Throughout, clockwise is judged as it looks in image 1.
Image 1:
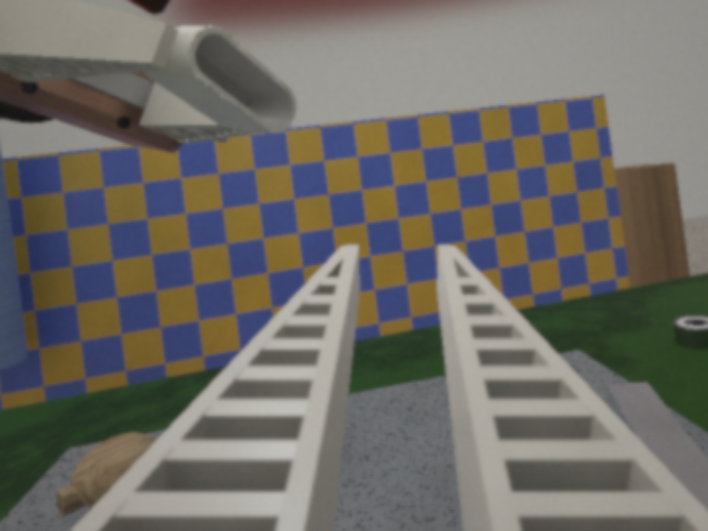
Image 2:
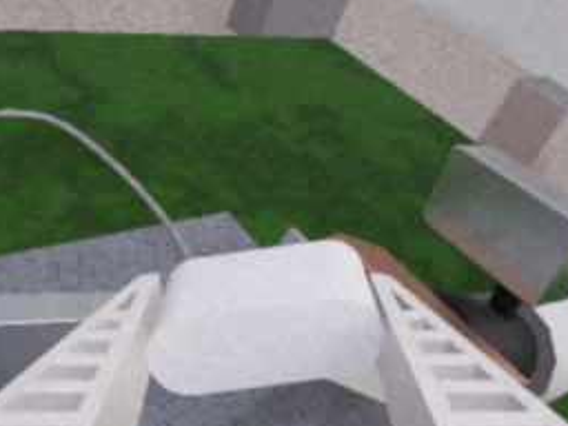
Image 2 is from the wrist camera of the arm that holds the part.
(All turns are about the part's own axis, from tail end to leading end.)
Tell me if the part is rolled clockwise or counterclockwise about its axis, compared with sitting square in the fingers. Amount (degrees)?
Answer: 8.9° clockwise
